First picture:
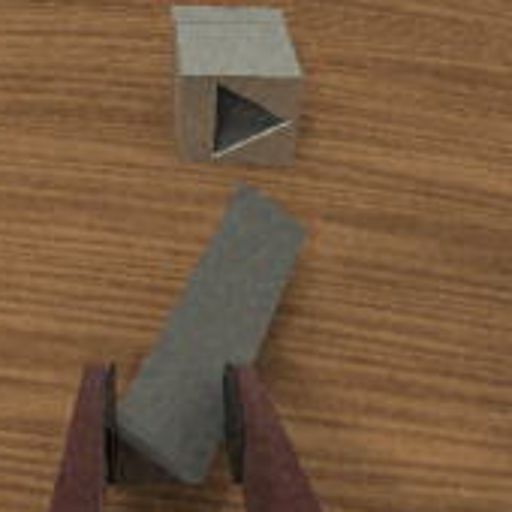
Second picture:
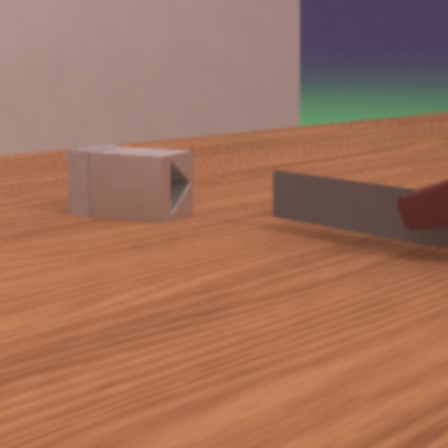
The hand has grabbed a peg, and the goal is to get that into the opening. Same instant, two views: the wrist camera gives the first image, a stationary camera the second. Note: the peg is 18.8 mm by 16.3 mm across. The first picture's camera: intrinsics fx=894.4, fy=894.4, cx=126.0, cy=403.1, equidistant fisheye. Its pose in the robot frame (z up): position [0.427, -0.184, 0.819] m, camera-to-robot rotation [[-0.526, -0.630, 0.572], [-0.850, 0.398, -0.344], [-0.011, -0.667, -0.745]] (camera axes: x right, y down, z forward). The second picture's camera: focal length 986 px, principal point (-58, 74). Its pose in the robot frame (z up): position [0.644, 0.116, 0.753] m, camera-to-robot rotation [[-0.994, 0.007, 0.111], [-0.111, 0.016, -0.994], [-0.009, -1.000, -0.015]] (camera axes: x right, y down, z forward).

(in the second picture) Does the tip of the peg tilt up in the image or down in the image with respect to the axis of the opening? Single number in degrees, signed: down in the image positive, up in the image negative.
-3.8

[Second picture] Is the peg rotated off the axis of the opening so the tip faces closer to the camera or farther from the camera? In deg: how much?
21.7 deg farther

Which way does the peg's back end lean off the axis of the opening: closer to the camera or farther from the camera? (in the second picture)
closer
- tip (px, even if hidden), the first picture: (263, 215)
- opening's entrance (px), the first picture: (239, 121)
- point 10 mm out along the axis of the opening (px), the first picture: (243, 140)
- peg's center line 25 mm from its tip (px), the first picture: (231, 281)
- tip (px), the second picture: (280, 192)
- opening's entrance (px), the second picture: (177, 186)
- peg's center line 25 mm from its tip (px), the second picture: (331, 200)
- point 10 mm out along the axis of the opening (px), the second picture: (199, 187)
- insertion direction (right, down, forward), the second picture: [-0.79, 0.00, 0.62]
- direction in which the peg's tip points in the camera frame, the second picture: [-0.50, -0.02, 0.87]
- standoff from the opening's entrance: 44.1 mm
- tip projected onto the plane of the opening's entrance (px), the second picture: (178, 184)
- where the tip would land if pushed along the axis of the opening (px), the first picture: (243, 119)
